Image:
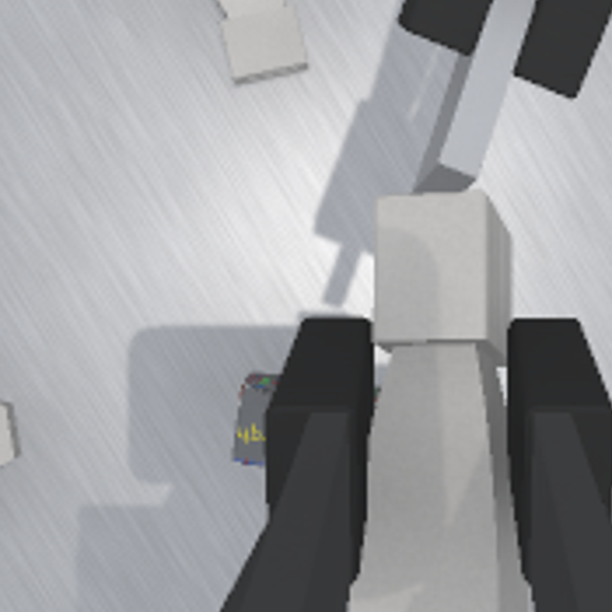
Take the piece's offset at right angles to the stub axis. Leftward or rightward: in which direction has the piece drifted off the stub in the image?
Rightward
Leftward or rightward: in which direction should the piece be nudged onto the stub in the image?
Leftward
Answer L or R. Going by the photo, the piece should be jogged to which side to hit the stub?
L
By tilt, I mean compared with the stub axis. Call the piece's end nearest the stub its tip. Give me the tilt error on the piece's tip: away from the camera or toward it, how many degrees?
Toward the camera, 2°
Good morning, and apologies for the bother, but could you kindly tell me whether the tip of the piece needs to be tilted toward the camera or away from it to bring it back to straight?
Away
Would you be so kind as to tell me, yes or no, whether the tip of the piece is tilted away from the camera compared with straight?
No
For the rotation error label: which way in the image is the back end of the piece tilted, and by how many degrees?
Right, 18°
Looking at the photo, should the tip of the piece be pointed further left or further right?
It should be pointed further right.
